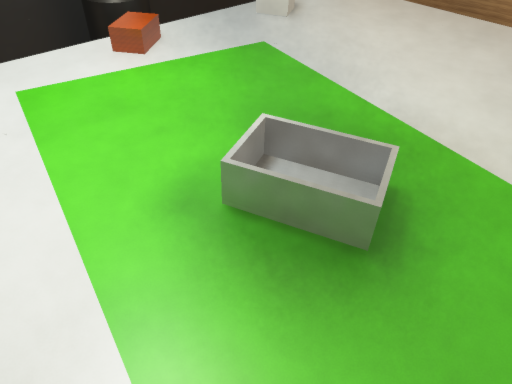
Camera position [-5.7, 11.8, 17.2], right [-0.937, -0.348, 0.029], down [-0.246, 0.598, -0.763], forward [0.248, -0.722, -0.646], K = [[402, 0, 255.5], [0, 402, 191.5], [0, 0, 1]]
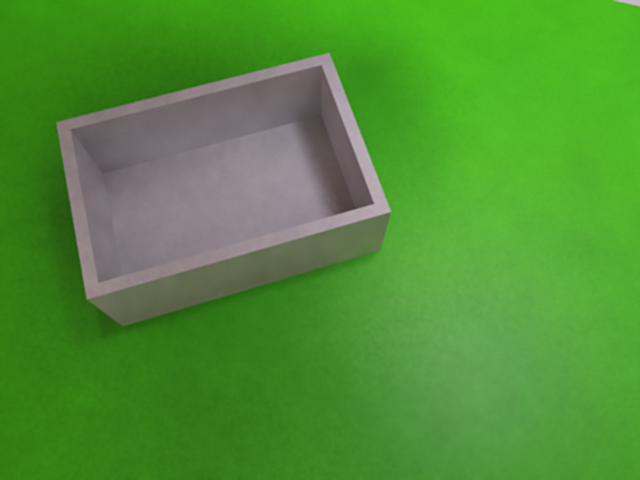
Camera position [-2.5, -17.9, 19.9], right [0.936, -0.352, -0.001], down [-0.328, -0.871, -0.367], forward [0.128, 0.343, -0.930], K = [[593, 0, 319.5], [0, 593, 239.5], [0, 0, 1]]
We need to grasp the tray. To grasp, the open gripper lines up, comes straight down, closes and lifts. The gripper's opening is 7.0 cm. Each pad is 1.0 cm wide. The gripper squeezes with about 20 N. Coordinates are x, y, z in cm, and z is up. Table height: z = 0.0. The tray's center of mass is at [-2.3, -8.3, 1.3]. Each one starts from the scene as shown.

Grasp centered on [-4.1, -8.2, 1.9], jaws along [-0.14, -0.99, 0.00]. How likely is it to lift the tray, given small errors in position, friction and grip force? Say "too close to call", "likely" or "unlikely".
likely

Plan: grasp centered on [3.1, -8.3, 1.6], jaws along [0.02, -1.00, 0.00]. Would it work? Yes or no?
No

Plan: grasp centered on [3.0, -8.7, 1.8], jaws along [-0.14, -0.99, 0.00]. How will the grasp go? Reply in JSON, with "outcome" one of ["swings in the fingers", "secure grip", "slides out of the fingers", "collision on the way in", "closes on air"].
{"outcome": "slides out of the fingers"}

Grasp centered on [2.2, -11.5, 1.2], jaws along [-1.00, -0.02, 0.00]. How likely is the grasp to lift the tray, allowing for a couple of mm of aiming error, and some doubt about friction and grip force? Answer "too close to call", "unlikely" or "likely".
unlikely
